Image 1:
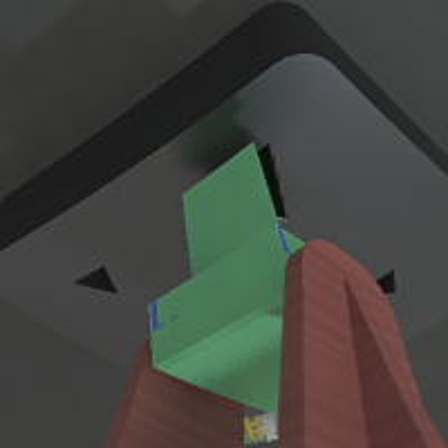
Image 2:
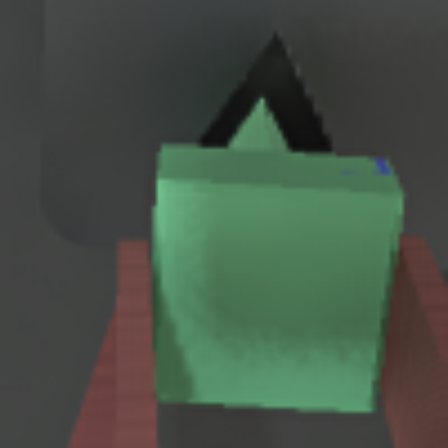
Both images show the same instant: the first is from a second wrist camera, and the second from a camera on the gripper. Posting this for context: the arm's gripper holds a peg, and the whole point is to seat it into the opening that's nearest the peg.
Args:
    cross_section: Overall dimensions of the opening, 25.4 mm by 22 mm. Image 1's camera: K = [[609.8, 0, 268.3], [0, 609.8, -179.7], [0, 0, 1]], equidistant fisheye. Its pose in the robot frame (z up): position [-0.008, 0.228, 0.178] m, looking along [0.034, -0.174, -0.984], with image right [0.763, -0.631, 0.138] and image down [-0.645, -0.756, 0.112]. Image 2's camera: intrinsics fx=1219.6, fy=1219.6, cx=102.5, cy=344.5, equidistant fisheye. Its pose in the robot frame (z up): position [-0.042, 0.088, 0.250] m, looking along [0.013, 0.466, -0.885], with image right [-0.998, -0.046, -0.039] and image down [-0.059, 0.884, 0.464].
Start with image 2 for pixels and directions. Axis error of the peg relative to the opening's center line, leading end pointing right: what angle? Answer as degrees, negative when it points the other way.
2

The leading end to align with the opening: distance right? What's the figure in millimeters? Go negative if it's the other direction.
4.0

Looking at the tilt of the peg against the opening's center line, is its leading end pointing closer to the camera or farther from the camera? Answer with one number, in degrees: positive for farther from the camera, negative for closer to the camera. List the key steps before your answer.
If it were straight, the peg would be seen about 20° from end-on
It's seen about 18° from end-on
Its rear end leans 20 - 18 = 2° closer to the camera, so its leading end points farther from the camera
Answer: 2

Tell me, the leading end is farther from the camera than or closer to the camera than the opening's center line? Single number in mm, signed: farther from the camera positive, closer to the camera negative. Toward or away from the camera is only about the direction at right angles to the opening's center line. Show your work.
Image 2: leading end at (256, 171), opening at (269, 124)
Image 1: leading end at (235, 180), opening at (247, 190)
Let g be the gap along the axis, d the offset away from image 2's camera, and s the offset to the right in image 2
s ≈ -4.0 mm
In image 2 it looks 6.7 mm out along the axis: 0.31 g + 0.95 d + 0.03 s = 6.7
In image 1 it looks -2.7 mm out along the axis: 0.66 g - 0.45 d + 0.6 s = -2.7
Solving: g = 3.6 mm, d = 6.0 mm
Answer: 6.0
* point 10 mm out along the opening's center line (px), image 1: (252, 218)
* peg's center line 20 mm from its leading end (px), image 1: (250, 240)
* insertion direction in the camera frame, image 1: [-0.14, -0.11, 0.98]
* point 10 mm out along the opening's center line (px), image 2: (275, 143)
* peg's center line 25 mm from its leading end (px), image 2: (262, 226)
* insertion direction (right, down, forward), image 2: [0.04, -0.46, 0.88]
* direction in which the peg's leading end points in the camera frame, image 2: [0.08, -0.44, 0.90]
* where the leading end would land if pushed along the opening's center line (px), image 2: (254, 164)
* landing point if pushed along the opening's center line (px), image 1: (234, 171)
